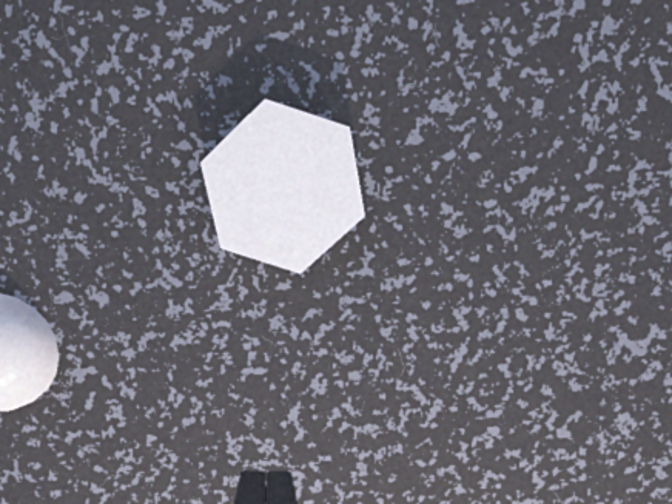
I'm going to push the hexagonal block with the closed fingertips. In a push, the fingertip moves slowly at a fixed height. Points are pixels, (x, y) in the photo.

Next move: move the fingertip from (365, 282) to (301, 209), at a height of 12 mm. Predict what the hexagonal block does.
It slides along with almost no turn.
